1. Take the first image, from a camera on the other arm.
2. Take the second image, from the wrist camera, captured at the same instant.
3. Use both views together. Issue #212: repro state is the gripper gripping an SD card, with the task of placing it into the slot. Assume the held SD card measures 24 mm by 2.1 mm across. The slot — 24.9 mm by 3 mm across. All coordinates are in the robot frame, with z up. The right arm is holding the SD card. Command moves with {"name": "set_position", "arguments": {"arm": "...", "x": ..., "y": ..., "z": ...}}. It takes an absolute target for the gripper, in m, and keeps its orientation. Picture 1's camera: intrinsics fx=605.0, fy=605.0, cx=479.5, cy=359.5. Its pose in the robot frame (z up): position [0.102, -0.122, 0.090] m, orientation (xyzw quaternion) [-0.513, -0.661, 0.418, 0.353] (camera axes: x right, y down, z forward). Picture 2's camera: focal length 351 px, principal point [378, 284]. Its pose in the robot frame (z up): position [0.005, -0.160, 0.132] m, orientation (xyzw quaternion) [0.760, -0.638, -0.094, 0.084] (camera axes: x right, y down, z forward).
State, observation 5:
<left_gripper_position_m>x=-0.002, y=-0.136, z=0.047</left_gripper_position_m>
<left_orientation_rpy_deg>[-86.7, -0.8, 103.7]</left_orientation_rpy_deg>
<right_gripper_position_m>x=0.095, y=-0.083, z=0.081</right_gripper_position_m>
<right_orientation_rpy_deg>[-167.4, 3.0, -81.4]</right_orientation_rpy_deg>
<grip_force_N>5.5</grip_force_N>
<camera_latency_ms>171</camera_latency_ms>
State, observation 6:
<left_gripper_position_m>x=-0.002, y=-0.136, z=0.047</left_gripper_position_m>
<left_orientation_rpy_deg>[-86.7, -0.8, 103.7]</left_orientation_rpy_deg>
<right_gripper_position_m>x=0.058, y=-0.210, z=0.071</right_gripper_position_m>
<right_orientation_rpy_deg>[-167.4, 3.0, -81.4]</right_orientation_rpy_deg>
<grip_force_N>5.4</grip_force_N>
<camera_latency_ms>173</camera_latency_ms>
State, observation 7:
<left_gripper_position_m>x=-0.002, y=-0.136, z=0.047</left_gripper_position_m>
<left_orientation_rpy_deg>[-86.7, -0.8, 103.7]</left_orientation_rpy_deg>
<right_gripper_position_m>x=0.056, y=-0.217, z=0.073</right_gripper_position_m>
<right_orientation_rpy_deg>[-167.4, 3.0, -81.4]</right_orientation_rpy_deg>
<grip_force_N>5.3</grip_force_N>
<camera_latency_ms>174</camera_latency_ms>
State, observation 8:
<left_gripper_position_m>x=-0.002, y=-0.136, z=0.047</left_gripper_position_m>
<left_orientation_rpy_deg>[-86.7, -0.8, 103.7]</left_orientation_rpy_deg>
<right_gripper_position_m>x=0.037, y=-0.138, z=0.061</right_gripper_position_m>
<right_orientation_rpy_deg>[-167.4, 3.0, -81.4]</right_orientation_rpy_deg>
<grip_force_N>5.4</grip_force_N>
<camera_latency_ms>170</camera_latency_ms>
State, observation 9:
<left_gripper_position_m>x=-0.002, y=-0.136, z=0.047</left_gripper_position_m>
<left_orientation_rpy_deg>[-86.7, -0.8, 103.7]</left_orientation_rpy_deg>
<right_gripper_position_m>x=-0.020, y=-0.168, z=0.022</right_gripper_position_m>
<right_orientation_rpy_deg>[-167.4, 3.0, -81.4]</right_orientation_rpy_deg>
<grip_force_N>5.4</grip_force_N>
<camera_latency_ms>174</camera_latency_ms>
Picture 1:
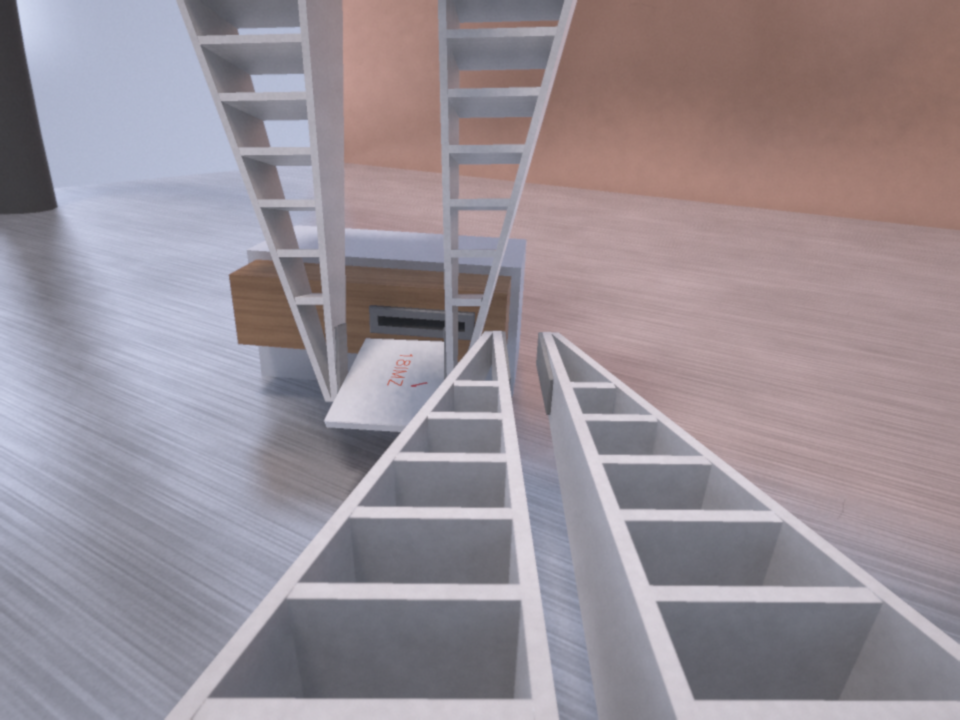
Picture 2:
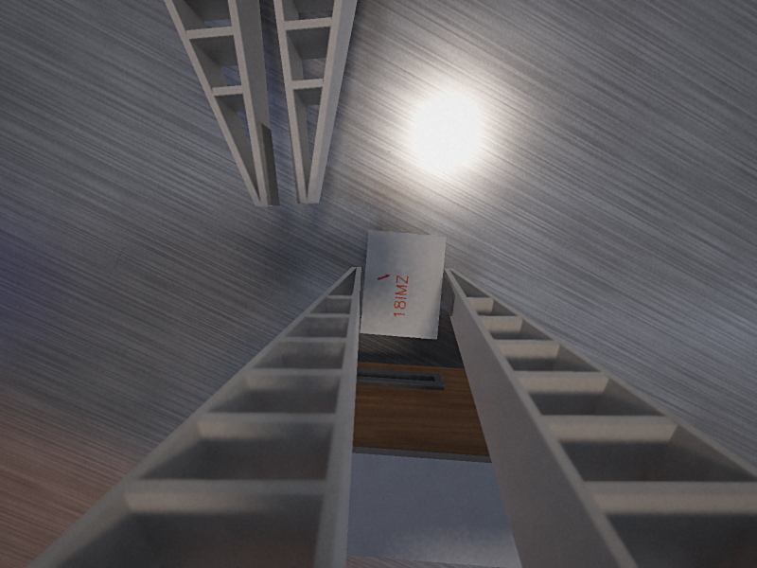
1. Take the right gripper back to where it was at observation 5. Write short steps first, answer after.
Now at x=-0.020, y=-0.168, z=0.022
Move by x=0.115, y=0.085, z=0.059
x: -0.020 + 0.115 = 0.095
y: -0.168 + 0.085 = -0.083
z: 0.022 + 0.059 = 0.081
Answer: {"name": "set_position", "arguments": {"arm": "right", "x": 0.095, "y": -0.083, "z": 0.081}}

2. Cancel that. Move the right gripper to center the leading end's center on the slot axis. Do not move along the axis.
{"name": "set_position", "arguments": {"arm": "right", "x": -0.020, "y": -0.168, "z": 0.022}}

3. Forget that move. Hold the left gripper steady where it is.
{"name": "set_position", "arguments": {"arm": "left", "x": -0.002, "y": -0.136, "z": 0.047}}
